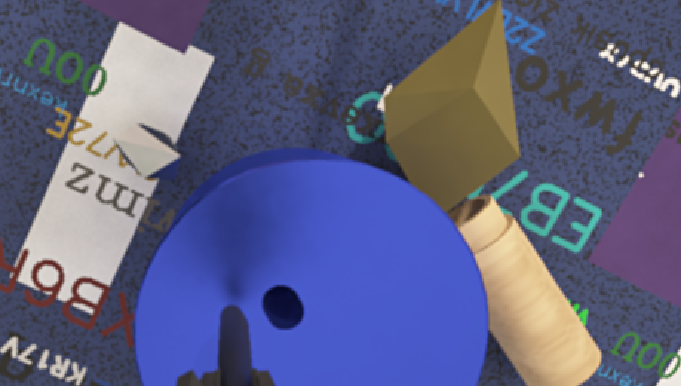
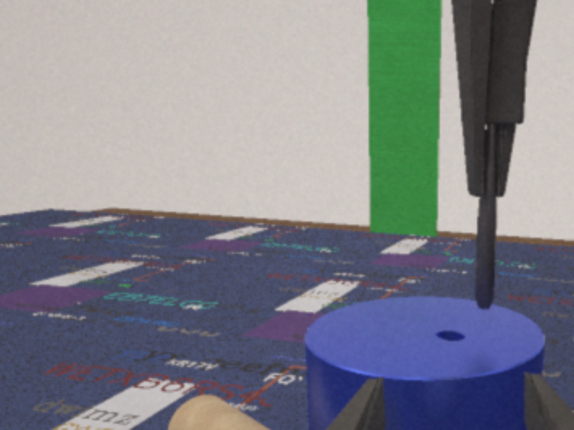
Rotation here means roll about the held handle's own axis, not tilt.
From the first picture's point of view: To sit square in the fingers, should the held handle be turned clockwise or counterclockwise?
Clockwise

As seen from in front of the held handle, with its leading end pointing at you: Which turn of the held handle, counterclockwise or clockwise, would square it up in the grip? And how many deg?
Counterclockwise, 28.0°
